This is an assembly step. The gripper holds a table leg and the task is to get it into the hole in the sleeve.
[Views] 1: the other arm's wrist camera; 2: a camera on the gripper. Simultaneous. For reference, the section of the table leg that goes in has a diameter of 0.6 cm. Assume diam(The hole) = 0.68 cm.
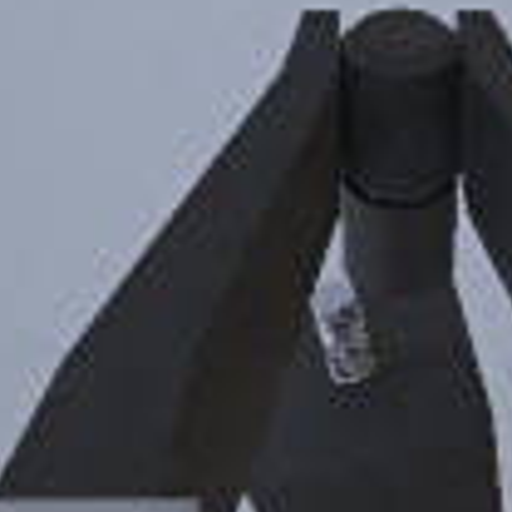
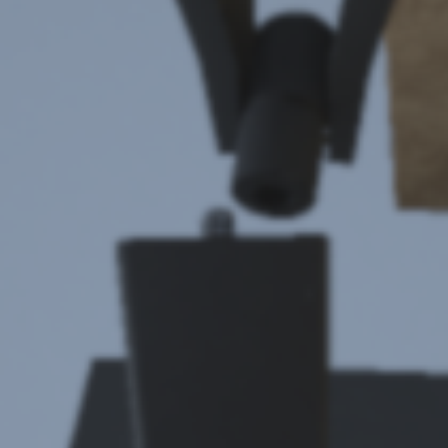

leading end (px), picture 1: (332, 295)
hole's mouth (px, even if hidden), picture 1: (398, 262)
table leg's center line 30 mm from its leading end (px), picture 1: (378, 463)
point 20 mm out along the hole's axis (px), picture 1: (397, 386)
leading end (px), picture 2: (217, 216)
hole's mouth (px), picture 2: (272, 197)
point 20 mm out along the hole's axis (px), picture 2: (254, 306)
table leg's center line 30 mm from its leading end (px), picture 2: (225, 388)
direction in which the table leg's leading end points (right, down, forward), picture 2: [-0.04, -0.93, 0.36]
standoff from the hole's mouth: 5 mm
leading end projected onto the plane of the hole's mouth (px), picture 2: (221, 191)
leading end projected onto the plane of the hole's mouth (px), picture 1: (332, 265)

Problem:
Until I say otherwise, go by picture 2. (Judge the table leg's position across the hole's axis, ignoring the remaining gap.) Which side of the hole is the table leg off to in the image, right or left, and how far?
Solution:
Left, 8 mm

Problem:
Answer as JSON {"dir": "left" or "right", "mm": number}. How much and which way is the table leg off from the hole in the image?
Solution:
{"dir": "left", "mm": 8}

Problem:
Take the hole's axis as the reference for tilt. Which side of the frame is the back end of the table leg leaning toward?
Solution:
Right

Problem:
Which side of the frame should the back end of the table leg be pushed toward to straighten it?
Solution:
Left

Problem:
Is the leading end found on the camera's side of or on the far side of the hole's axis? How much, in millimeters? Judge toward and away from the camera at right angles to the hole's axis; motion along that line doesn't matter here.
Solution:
far side, 1 mm

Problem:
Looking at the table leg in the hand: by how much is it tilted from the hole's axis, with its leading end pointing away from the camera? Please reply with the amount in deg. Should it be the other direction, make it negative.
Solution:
0
